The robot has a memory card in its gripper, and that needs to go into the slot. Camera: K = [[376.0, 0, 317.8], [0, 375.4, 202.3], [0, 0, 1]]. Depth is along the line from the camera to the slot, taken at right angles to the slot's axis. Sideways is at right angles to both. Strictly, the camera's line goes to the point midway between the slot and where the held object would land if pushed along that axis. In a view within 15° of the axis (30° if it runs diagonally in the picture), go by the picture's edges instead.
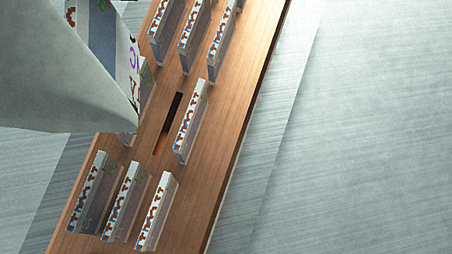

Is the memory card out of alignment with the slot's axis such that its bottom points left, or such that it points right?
right
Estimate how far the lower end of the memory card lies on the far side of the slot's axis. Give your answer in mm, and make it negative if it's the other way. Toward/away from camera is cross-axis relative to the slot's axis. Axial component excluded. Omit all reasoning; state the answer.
-0.7
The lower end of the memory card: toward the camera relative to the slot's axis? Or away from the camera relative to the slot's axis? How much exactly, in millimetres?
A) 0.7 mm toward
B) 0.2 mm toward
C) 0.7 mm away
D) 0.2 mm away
A
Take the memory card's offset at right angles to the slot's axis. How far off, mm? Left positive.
3.9 mm
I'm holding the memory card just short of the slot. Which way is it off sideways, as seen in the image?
Left.
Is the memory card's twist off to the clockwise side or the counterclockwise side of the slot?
counterclockwise
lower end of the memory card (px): (135, 89)
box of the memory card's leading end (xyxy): [131, 46, 139, 134]
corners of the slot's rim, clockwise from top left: (176, 91), (183, 93), (159, 156), (151, 154)
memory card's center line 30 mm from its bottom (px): (76, 20)
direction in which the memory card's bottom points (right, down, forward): [-0.12, 0.12, 0.99]
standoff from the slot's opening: 33.6 mm
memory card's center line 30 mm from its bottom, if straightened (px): (97, 22)
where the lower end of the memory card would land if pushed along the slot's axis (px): (157, 129)
